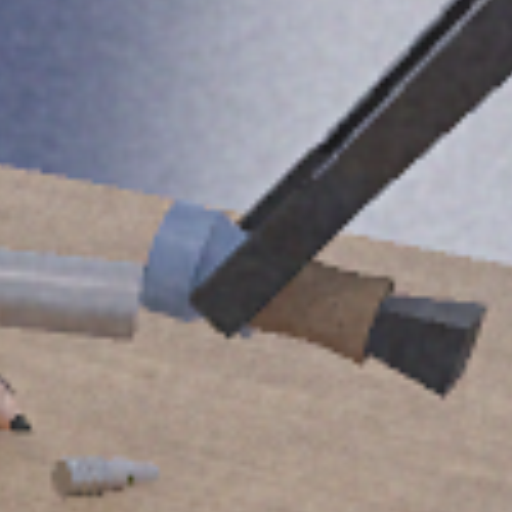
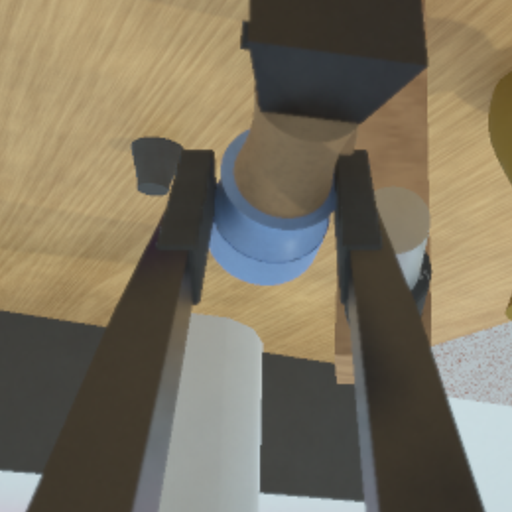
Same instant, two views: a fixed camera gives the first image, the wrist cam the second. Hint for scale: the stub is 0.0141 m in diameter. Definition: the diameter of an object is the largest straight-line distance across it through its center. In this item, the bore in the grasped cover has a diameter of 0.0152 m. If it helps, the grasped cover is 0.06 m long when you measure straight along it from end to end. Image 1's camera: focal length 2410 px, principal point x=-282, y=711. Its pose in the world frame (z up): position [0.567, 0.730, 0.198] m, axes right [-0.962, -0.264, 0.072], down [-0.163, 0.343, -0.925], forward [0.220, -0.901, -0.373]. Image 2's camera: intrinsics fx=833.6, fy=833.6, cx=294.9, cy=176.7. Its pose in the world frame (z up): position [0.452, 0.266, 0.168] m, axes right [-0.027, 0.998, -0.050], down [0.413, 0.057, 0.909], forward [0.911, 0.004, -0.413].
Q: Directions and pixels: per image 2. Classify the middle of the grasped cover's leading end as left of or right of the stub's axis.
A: Left
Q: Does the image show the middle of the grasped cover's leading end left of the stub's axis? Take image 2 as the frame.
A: Yes
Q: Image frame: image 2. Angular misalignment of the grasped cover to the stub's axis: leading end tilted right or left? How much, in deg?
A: 15.3 degrees left
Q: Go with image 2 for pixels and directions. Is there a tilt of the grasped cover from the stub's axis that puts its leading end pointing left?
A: Yes
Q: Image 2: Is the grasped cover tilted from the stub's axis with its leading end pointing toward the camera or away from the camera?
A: Toward
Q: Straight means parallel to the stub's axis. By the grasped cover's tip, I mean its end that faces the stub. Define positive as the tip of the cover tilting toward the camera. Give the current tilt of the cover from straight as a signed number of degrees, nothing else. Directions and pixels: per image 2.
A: 7.4
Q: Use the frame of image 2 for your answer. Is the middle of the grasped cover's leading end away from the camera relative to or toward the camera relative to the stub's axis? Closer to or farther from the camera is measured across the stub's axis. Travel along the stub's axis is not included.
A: Toward
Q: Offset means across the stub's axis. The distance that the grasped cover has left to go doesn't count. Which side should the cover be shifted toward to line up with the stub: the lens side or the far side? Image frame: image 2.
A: the far side
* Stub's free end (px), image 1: x=138, y=302
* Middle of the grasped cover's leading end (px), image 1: x=160, y=253
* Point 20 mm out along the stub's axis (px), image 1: x=248, y=314
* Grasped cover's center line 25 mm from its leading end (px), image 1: x=285, y=293
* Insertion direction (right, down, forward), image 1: [-0.98, -0.13, 0.14]
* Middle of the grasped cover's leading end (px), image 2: x=262, y=233
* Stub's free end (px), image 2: x=393, y=219
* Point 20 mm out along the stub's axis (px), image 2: x=399, y=176
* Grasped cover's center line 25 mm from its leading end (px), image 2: x=287, y=161
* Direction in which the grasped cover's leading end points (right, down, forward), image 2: [-0.20, 0.53, 0.82]
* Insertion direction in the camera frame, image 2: [0.06, 0.42, 0.91]
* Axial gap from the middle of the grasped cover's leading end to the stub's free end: 3 mm
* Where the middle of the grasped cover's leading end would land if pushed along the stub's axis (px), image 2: x=264, y=239
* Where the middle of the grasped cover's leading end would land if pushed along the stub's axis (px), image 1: x=143, y=252
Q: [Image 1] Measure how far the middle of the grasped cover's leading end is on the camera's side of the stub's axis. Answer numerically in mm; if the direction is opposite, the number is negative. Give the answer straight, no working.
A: -24
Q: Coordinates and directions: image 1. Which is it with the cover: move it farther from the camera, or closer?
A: Move it closer to the camera, 24 mm.
